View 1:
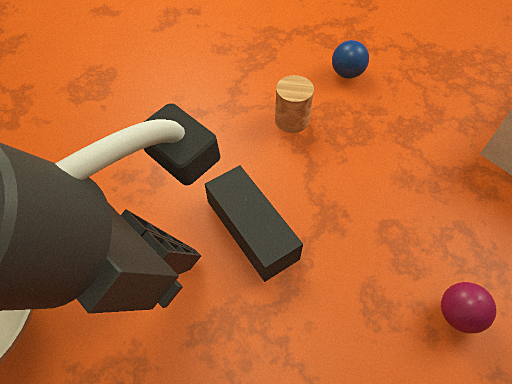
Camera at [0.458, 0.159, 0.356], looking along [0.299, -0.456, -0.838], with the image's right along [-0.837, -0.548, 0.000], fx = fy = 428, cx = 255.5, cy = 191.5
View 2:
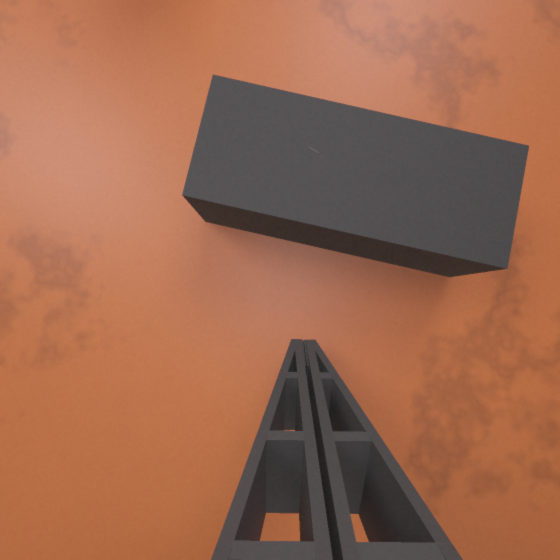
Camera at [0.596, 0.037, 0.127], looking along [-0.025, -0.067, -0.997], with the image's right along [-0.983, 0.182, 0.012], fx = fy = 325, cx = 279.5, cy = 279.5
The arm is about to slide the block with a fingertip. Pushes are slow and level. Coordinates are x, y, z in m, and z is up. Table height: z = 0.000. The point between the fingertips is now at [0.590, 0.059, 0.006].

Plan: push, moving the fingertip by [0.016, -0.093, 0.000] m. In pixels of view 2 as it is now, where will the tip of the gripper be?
[215, 125]

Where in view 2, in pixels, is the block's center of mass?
[346, 188]

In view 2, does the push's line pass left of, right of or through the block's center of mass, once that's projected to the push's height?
Left of it

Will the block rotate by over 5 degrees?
Yes.

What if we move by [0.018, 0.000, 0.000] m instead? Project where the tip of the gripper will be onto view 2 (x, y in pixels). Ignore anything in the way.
[254, 366]
